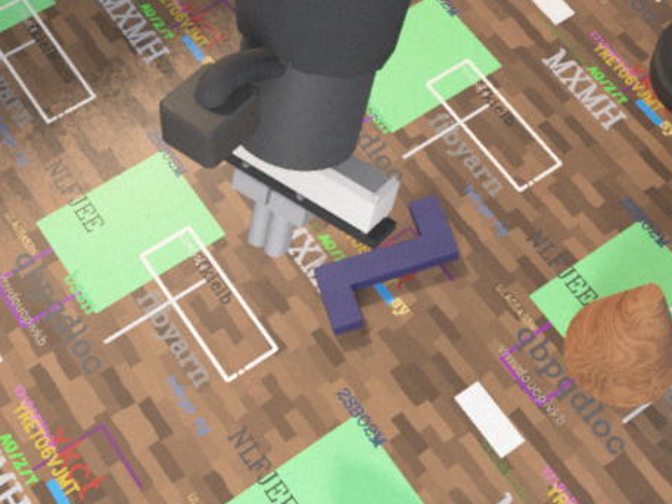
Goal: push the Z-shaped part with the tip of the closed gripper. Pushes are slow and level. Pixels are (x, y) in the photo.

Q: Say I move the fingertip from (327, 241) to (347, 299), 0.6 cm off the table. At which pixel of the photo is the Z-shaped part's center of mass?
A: (386, 263)

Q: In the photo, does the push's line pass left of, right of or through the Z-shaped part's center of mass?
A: Left of it

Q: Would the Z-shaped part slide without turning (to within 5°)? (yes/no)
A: no
